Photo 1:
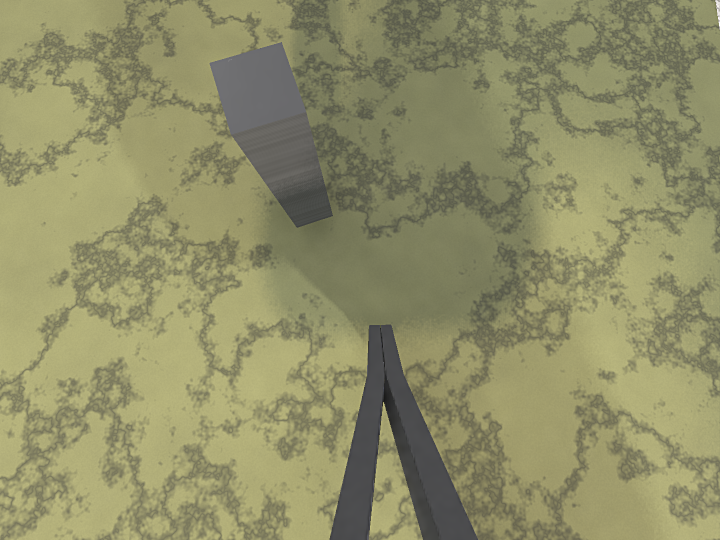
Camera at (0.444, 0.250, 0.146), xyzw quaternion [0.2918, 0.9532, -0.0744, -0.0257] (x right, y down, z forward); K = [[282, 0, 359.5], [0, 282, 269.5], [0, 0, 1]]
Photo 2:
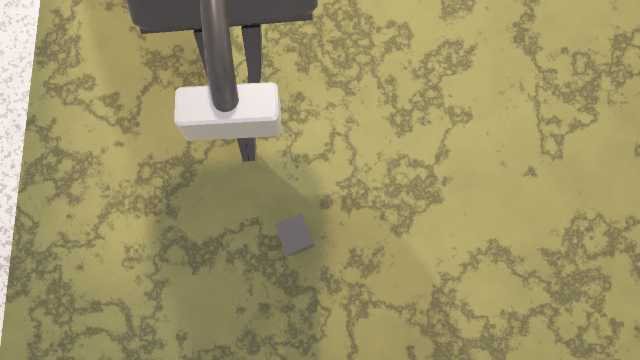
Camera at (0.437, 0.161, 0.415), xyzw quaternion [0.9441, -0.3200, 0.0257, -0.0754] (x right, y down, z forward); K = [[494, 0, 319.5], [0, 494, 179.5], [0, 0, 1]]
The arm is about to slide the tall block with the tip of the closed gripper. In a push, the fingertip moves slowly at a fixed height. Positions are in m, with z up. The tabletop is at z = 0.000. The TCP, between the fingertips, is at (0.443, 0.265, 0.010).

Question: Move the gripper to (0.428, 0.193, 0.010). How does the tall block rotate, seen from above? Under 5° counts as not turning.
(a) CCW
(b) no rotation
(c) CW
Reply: a

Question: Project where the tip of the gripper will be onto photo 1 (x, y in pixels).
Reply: (322, 201)

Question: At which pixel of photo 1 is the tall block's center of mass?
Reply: (291, 164)

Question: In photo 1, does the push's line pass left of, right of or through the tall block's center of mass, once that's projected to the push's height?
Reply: Right of it

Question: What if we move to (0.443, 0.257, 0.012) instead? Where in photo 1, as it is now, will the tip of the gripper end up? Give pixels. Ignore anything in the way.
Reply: (369, 325)

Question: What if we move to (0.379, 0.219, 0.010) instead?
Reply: (430, 191)
